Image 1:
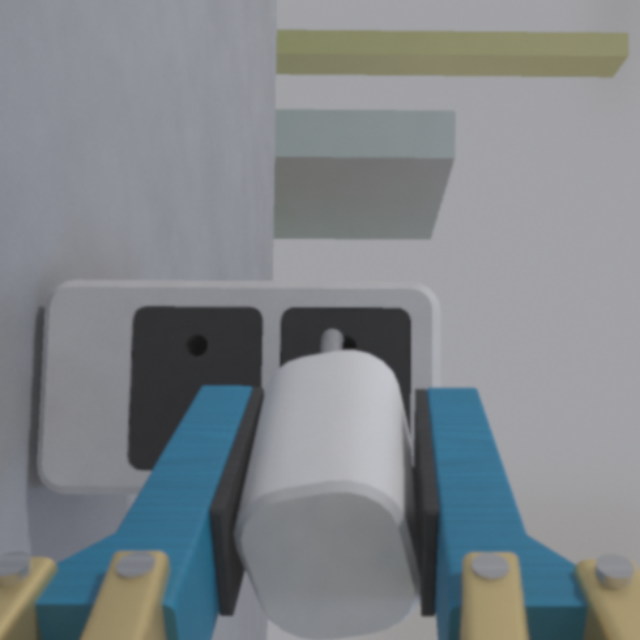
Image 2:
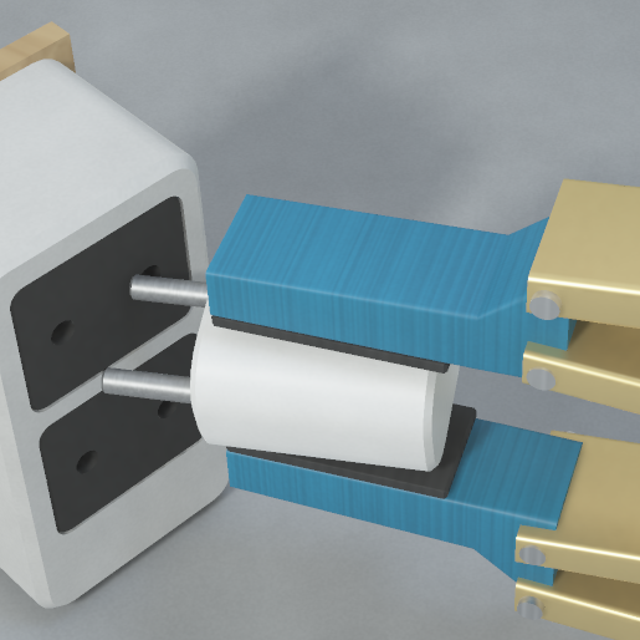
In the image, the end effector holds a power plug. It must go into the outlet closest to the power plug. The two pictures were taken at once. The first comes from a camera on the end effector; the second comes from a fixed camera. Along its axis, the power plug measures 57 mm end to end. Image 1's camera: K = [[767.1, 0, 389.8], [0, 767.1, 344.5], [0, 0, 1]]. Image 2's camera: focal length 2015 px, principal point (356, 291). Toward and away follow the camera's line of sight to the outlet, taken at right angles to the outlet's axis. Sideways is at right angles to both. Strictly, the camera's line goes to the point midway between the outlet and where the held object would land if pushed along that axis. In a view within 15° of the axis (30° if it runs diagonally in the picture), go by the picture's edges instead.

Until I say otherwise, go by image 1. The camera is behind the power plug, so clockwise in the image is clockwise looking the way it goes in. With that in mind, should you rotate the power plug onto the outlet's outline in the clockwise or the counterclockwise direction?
Rotate it in the clockwise direction.

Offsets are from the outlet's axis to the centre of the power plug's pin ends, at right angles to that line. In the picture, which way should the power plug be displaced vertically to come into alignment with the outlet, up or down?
Down

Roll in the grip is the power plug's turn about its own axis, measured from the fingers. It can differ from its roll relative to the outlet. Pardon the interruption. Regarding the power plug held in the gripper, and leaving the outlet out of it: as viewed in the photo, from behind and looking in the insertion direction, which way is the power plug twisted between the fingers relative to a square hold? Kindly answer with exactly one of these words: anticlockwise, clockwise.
anticlockwise

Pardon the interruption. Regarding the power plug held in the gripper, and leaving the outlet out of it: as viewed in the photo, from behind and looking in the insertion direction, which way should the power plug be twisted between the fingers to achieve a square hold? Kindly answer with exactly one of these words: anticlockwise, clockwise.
clockwise

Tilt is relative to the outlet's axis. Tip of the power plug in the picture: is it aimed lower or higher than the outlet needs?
higher
